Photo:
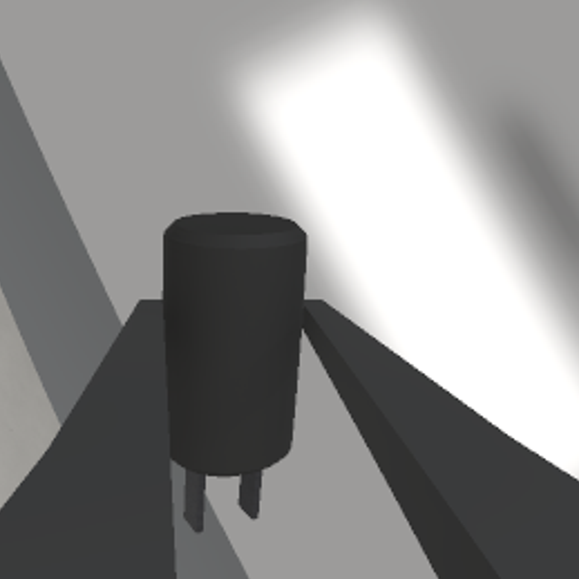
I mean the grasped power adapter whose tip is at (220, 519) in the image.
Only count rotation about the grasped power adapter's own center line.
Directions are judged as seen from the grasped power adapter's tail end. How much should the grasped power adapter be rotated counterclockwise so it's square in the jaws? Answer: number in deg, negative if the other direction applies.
-21
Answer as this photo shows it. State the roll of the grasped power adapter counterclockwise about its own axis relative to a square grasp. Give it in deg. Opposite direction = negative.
21
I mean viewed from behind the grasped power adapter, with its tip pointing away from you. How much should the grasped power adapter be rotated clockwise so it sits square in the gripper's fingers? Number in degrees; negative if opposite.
21
